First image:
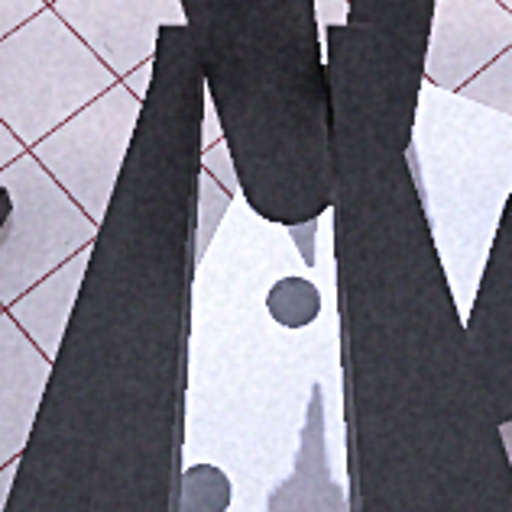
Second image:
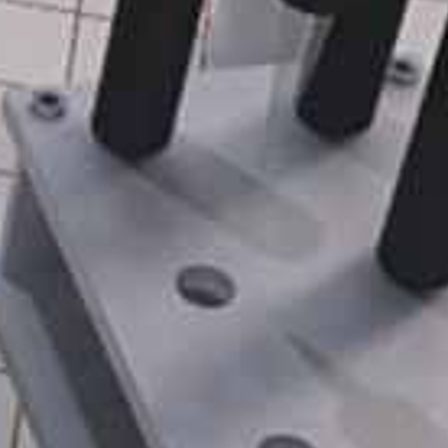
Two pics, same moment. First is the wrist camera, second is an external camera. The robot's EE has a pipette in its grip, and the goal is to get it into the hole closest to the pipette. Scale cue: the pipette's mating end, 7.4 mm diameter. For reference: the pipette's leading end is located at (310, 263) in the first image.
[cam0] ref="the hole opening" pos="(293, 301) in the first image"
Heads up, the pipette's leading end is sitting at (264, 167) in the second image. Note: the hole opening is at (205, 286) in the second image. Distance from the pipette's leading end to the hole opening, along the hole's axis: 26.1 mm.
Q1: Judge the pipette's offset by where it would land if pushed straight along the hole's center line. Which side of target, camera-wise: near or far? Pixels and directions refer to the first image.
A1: Near.
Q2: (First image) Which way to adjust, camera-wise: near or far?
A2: Far.
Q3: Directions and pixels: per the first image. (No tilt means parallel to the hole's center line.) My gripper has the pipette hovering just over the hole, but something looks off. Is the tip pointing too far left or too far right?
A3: Too far right.
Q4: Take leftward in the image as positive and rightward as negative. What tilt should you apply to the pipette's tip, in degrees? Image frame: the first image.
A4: 5°
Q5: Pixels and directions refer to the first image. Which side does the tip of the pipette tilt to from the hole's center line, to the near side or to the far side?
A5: far side
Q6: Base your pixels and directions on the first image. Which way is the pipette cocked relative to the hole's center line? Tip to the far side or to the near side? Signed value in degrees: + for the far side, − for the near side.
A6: 5
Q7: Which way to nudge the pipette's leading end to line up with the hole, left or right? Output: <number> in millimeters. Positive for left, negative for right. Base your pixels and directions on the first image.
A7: 2.3
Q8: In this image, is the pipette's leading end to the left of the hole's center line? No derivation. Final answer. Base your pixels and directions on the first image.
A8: no
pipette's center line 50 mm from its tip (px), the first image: (282, 147)
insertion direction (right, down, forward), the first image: [0.00, 0.50, 0.87]
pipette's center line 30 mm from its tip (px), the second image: (304, 26)
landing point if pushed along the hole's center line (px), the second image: (230, 294)
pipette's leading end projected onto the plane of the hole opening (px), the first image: (306, 320)
